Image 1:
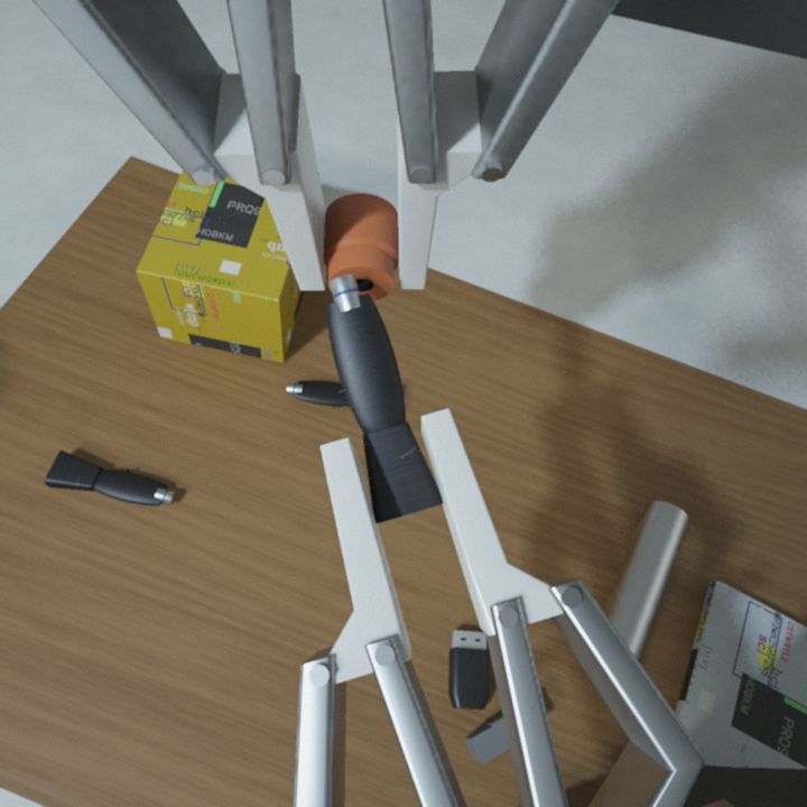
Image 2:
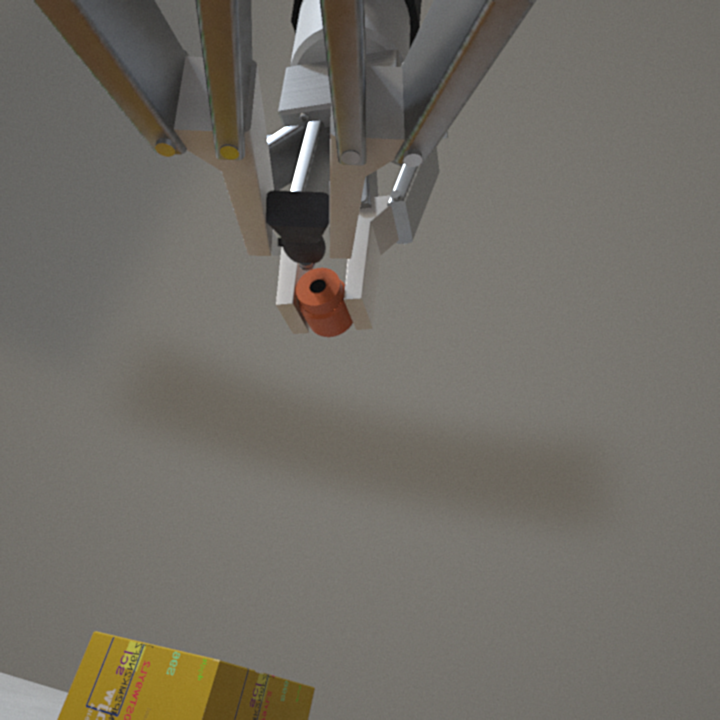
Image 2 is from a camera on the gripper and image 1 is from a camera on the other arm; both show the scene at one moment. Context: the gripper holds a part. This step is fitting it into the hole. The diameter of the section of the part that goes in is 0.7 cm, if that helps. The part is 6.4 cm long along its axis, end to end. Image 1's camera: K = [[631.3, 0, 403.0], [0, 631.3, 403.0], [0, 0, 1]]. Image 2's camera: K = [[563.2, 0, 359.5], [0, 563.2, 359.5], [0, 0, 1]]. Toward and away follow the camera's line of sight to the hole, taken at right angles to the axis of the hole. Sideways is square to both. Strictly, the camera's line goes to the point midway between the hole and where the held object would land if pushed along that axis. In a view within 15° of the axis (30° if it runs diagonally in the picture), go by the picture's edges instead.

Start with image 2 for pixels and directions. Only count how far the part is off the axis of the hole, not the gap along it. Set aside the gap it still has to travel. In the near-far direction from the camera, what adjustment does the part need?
Move it nearer the camera.
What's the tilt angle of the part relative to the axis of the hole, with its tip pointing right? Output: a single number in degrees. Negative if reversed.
-4
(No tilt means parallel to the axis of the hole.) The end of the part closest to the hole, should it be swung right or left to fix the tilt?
It should be swung right.
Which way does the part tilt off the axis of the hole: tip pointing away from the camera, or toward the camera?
Away
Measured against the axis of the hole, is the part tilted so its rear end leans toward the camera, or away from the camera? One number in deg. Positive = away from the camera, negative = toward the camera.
-28
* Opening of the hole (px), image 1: (361, 285)
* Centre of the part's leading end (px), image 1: (341, 278)
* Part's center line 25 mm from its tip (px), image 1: (368, 369)
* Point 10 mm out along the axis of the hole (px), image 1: (360, 316)
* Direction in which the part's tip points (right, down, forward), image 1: [-0.28, -0.96, -0.05]
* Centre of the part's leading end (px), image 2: (306, 262)
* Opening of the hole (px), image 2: (317, 286)
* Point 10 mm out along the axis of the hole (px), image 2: (310, 271)
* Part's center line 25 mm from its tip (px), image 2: (303, 245)
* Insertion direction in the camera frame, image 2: [0.21, 0.46, 0.86]
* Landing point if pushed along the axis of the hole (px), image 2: (309, 267)
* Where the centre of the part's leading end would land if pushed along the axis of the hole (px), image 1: (341, 266)
